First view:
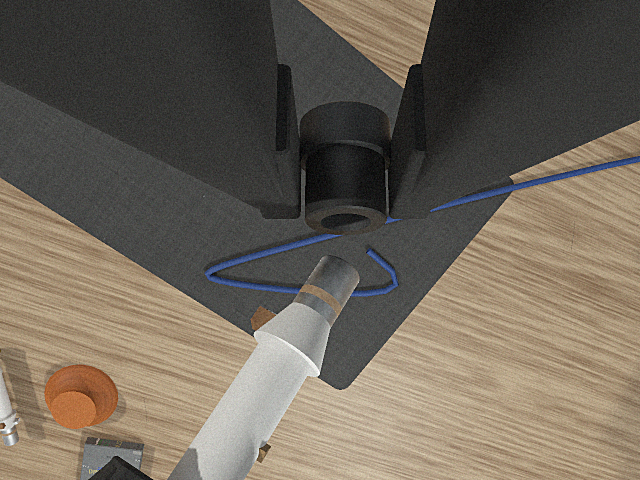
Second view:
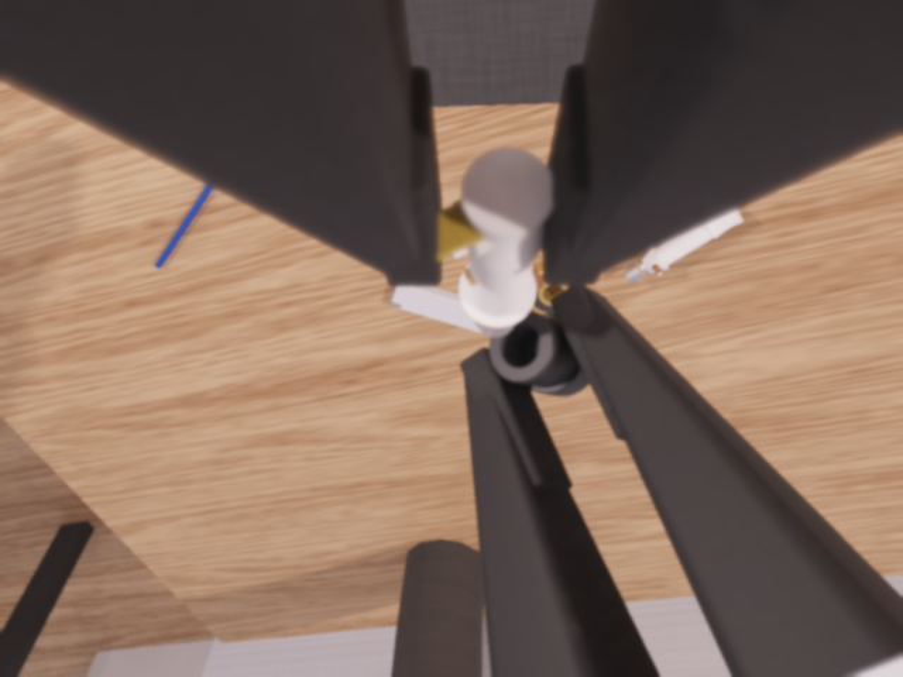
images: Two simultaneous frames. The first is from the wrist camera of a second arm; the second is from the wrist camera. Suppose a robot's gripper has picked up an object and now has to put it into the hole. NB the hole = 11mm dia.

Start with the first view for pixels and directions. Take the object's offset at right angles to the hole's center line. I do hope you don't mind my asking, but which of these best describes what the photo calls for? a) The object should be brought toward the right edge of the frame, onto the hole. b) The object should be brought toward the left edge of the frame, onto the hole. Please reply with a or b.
a

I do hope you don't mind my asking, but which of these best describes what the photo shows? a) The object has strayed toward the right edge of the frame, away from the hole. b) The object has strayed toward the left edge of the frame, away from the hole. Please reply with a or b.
b

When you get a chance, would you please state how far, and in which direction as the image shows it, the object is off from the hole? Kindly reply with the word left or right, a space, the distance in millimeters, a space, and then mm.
left 1.1 mm

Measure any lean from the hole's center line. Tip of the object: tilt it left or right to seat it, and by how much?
Left by 30°

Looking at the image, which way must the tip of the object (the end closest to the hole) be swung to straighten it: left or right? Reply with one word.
left

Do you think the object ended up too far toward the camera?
No

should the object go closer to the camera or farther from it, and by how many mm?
closer to the camera, 5.9 mm

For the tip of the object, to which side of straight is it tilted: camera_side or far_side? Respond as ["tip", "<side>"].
["tip", "far_side"]

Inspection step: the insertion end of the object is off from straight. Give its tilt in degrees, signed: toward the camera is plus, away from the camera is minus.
-14°

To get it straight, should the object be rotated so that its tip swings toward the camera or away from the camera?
Toward the camera
